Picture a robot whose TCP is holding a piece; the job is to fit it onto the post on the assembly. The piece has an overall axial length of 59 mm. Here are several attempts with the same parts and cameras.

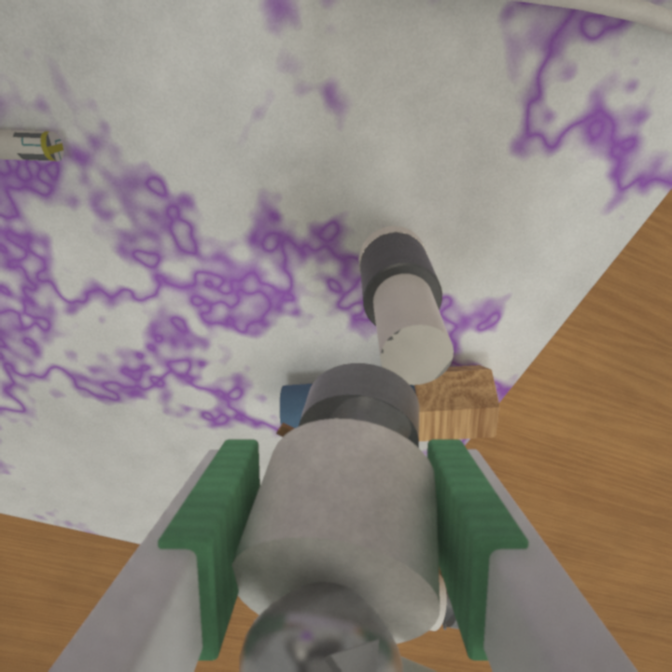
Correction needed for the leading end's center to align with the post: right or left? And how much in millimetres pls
14.4 mm right
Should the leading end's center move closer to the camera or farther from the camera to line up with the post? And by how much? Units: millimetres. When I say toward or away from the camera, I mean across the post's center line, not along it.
2.0 mm closer
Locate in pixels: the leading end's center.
[362, 406]
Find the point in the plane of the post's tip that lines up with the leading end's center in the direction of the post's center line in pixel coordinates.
[360, 370]

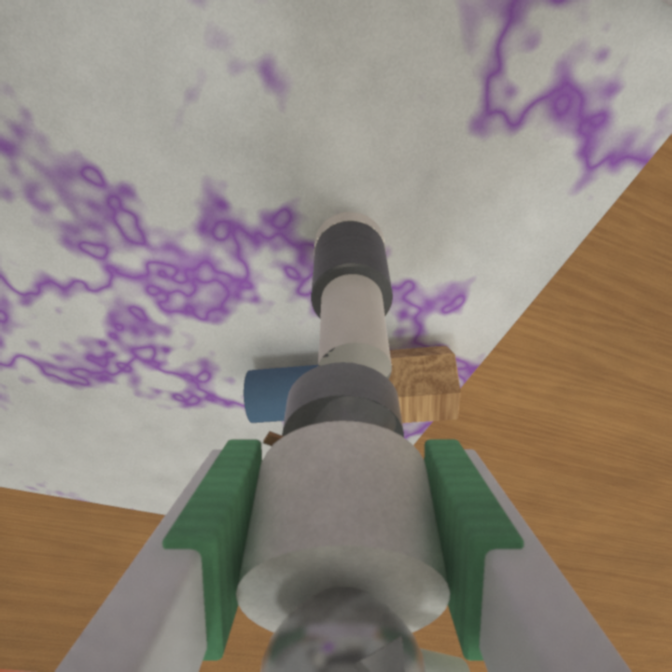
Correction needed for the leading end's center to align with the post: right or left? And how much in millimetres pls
2.9 mm right
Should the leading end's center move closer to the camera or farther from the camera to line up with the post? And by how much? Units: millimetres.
0.7 mm closer
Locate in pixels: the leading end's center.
[343, 405]
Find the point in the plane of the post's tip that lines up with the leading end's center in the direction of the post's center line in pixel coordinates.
[342, 372]

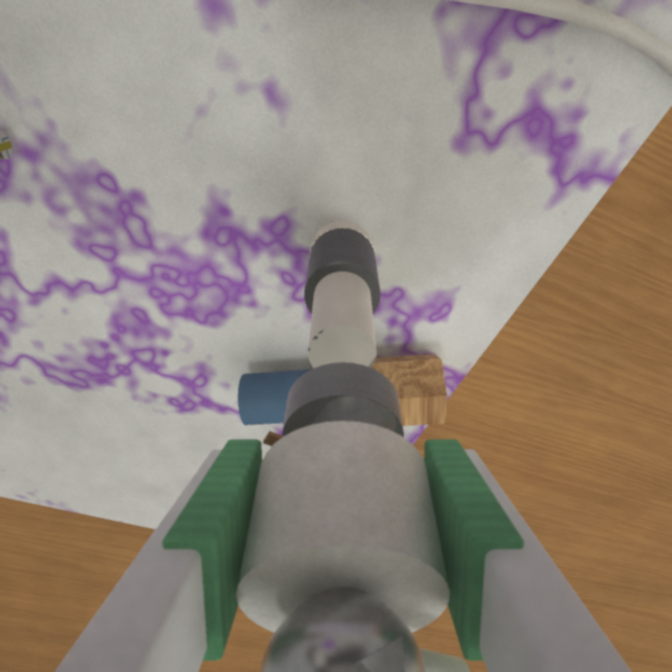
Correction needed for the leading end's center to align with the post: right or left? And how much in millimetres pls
0.2 mm left
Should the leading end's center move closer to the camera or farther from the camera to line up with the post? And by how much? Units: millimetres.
0.3 mm closer
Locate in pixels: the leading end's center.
[343, 405]
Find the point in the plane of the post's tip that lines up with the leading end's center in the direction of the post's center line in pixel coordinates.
[343, 354]

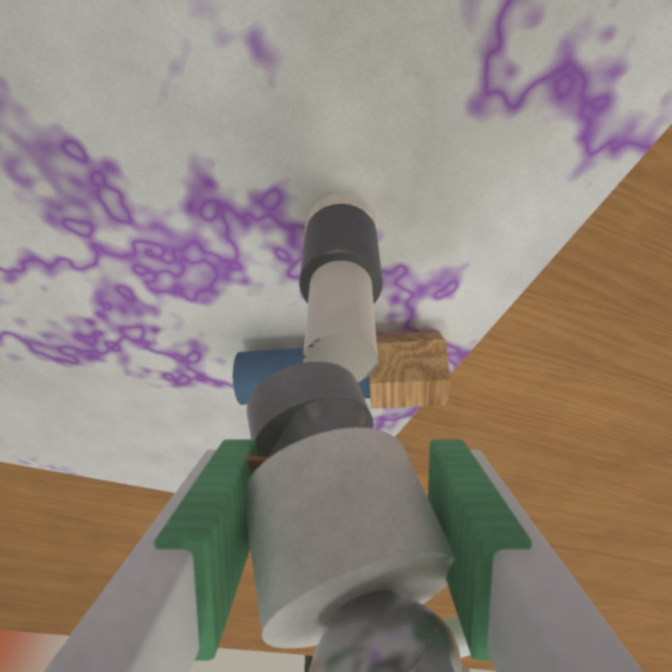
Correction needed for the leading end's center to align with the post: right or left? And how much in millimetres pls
8.0 mm right
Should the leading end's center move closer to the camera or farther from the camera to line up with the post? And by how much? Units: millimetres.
1.0 mm closer
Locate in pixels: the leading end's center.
[304, 402]
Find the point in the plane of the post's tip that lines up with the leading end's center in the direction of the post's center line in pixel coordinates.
[307, 362]

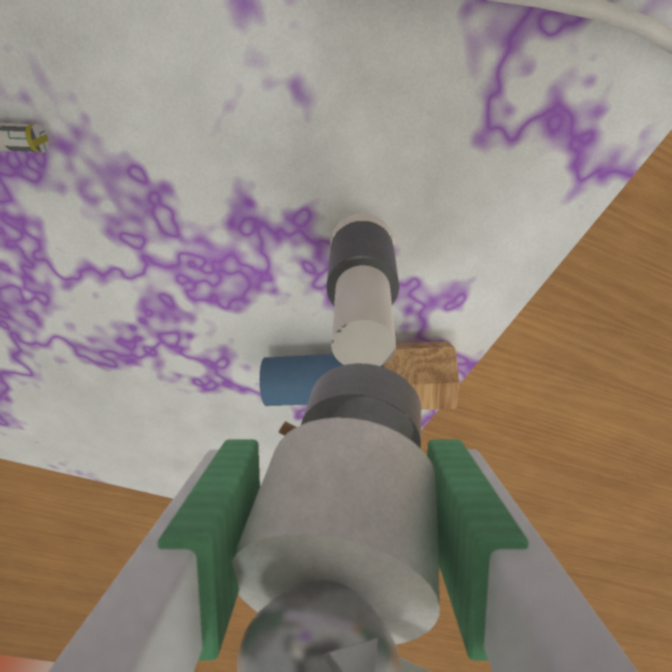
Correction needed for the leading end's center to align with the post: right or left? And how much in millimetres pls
0.2 mm left
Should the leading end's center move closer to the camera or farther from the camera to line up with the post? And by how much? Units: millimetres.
3.5 mm farther
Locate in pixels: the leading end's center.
[365, 407]
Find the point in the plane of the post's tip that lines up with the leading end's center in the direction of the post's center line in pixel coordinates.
[364, 336]

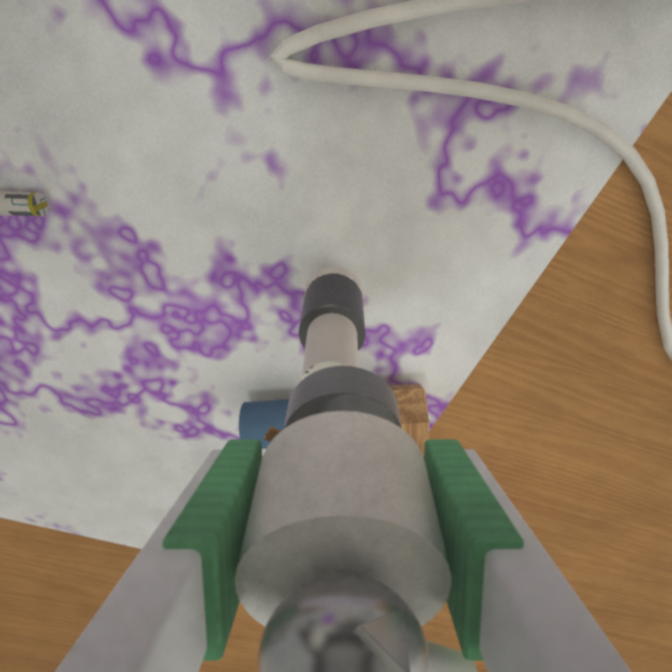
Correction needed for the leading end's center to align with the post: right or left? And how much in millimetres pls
3.5 mm left
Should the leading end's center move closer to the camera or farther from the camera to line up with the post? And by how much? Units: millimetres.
14.9 mm farther
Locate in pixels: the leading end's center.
[342, 411]
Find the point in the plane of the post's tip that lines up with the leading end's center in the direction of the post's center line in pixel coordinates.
[342, 345]

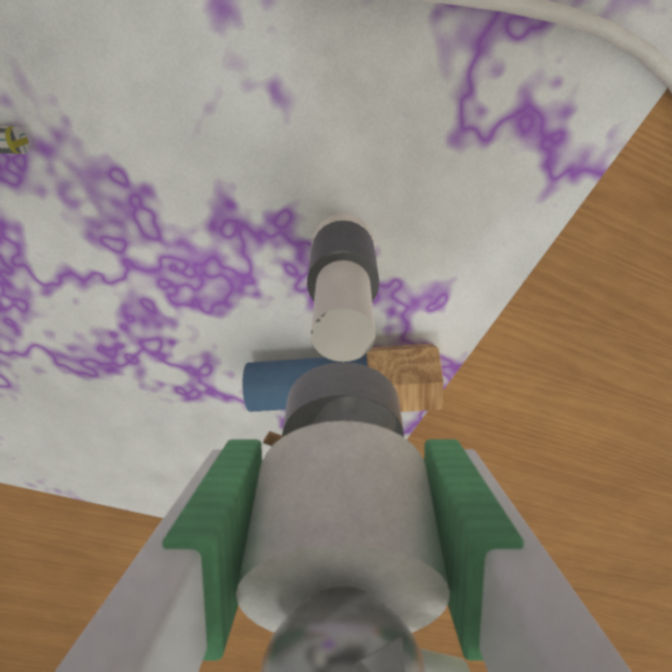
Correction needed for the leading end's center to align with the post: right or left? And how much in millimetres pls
0.0 mm
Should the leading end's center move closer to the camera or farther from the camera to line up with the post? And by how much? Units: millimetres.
0.0 mm
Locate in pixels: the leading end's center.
[343, 405]
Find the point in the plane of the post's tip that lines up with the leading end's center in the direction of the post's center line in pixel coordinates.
[343, 336]

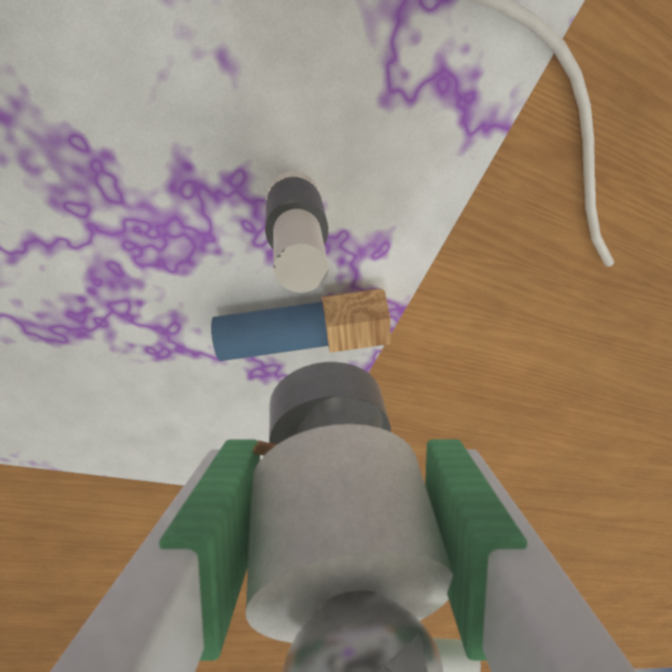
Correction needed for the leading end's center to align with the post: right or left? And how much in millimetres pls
2.4 mm left
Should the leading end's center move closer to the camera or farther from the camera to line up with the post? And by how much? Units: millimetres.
2.0 mm closer
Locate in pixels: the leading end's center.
[326, 403]
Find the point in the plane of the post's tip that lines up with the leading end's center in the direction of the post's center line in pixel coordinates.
[308, 273]
